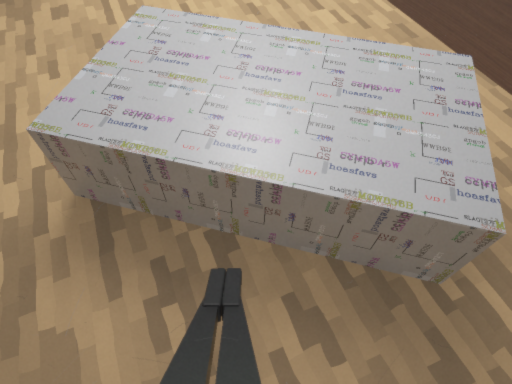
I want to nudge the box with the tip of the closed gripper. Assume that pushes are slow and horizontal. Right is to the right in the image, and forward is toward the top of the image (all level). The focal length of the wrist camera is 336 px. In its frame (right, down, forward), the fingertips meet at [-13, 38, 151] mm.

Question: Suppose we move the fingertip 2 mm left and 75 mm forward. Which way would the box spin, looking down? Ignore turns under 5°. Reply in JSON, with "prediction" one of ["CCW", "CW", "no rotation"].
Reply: {"prediction": "CW"}
